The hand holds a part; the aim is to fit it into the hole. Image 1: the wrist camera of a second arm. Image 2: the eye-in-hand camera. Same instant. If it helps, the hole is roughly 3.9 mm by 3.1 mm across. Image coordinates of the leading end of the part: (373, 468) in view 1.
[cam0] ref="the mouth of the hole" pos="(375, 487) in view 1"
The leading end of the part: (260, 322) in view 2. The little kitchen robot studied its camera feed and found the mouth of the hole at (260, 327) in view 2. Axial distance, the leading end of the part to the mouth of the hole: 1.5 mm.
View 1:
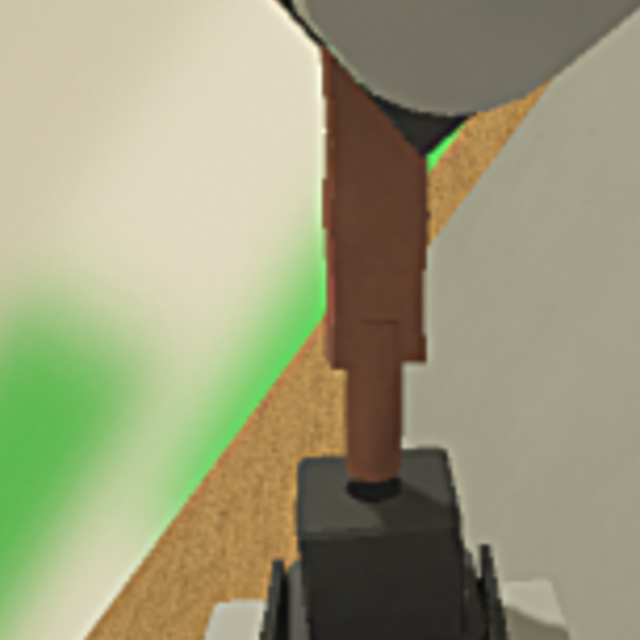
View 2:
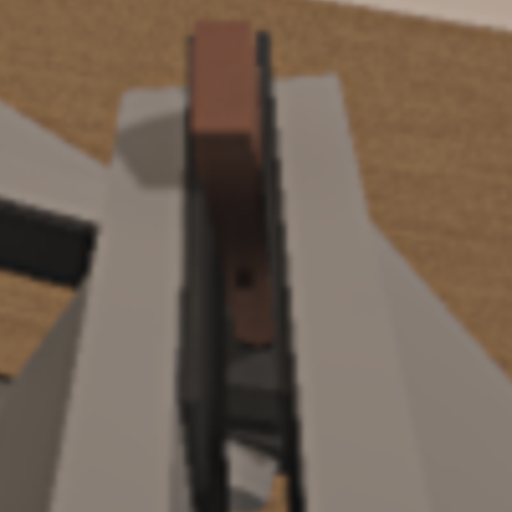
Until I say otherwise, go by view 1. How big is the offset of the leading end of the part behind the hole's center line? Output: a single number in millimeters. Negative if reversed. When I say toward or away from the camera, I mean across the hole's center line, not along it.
0.0

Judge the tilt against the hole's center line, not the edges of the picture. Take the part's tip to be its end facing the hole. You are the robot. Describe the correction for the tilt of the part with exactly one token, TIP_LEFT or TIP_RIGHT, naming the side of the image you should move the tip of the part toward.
TIP_RIGHT

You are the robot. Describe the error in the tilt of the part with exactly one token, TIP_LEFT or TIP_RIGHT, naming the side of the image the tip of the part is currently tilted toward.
TIP_LEFT

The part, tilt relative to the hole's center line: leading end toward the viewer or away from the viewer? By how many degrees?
0°
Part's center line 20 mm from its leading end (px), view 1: (375, 172)
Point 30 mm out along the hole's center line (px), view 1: (336, 31)
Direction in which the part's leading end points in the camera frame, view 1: [0.01, 0.94, 0.35]
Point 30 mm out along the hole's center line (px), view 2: (251, 181)
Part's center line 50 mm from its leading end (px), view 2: (223, 82)
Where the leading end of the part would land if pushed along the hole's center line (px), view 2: (260, 327)
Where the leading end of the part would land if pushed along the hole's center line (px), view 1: (374, 487)

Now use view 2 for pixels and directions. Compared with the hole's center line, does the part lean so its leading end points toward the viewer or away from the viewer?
Away

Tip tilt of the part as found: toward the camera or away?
As found, the tip is tilted 4° away from the camera.
